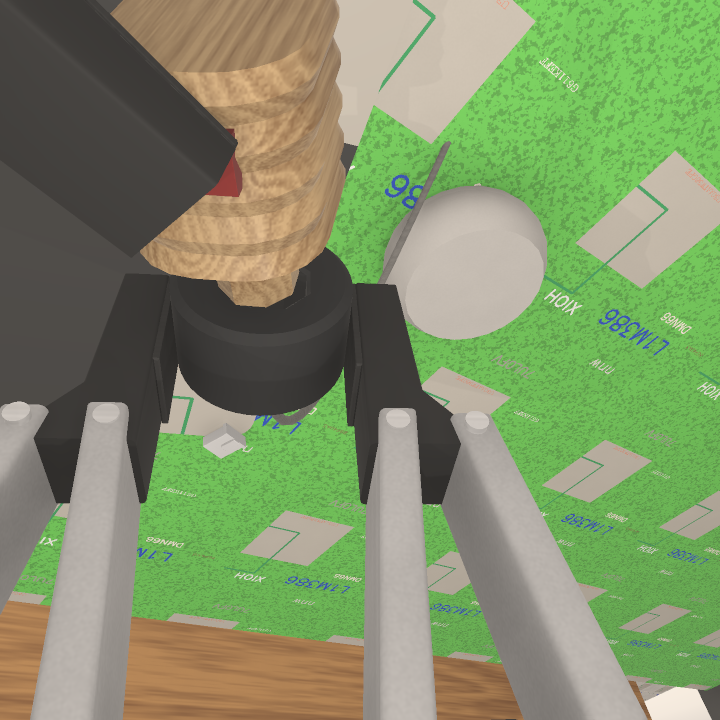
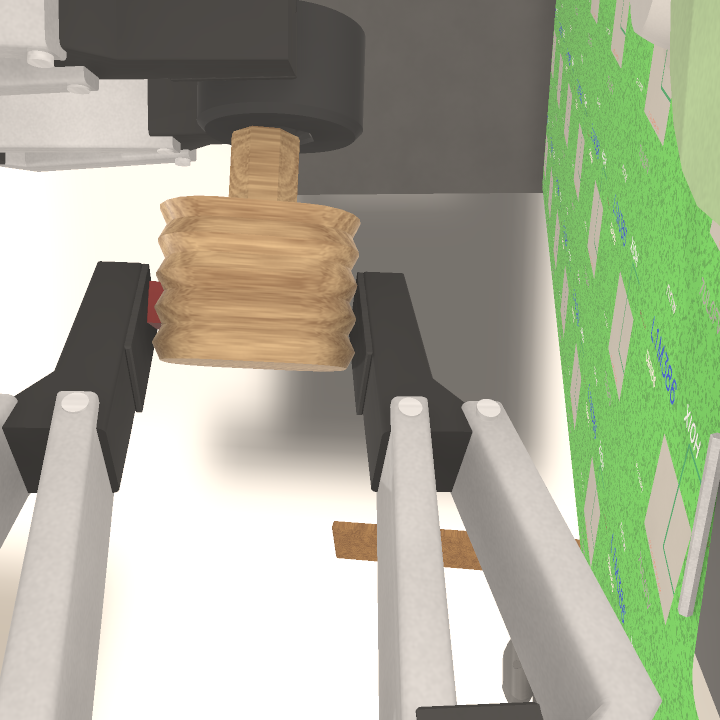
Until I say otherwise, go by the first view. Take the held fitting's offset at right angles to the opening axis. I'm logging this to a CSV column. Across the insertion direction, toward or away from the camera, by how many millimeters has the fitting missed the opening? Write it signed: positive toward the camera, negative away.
1.9

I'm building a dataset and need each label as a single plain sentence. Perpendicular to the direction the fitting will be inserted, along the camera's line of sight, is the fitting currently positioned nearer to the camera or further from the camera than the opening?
It is positioned nearer to the camera.

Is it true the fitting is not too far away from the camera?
Yes

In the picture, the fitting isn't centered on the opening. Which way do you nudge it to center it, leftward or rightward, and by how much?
Rightward, 2.0 mm

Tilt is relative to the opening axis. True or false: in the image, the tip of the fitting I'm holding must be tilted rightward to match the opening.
False

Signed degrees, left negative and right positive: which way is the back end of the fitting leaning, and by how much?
-6.9°
